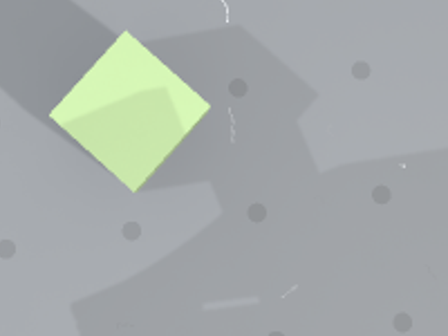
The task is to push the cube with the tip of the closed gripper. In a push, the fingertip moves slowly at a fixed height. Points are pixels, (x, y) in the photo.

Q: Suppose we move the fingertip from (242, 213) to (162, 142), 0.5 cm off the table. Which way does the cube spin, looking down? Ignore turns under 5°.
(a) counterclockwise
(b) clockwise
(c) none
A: c
